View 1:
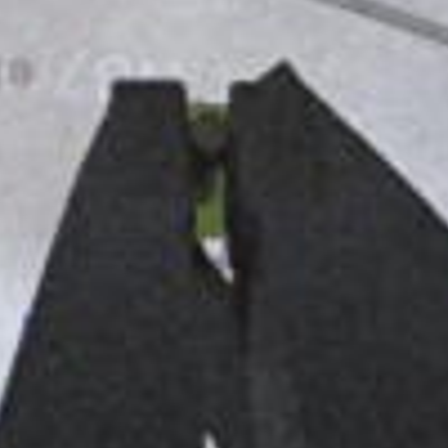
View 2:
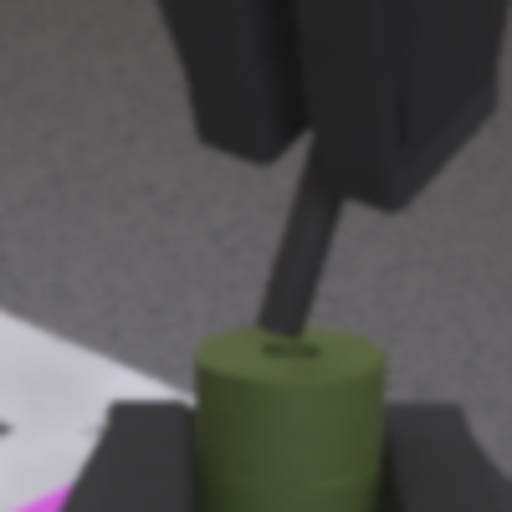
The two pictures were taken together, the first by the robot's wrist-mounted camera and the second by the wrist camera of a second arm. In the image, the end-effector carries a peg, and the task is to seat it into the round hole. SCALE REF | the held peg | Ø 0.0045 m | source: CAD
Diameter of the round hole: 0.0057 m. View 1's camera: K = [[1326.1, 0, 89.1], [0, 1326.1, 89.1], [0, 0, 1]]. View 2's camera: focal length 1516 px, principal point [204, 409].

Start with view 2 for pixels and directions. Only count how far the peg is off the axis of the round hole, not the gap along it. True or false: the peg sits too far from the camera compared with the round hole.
False
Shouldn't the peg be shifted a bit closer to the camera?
No
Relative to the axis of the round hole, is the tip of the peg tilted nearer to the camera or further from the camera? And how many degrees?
Nearer, 5.2°
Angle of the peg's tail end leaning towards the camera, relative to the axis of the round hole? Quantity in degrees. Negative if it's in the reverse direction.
-5.2
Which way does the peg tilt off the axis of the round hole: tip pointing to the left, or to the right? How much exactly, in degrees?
Left, 15.2°
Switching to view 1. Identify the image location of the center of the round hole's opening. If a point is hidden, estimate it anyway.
[199, 169]
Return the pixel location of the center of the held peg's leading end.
[198, 189]
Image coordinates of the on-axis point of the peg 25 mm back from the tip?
[207, 142]
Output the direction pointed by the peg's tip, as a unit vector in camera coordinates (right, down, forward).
[0.04, 0.28, 0.96]
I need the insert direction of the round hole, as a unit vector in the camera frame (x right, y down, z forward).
[0.22, 0.06, 0.97]
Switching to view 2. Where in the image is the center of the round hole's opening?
[290, 350]
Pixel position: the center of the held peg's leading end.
[278, 331]
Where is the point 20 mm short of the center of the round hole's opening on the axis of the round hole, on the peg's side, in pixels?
[297, 132]
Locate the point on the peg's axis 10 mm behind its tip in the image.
[310, 225]
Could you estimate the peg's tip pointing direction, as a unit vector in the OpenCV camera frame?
[-0.28, 0.93, 0.24]
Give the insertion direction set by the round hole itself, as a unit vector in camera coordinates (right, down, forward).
[-0.01, 0.95, 0.32]
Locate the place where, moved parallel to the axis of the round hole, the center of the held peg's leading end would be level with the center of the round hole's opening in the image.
[277, 357]
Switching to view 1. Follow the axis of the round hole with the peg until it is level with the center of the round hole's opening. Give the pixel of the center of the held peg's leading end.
[201, 189]
